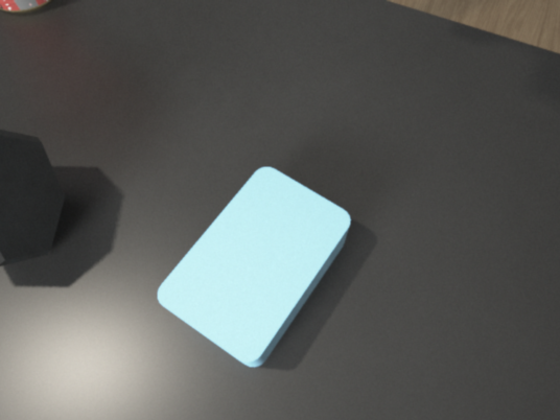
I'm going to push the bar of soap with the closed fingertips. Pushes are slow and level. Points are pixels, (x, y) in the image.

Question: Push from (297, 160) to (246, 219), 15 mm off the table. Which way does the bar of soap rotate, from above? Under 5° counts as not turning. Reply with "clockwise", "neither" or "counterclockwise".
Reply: counterclockwise
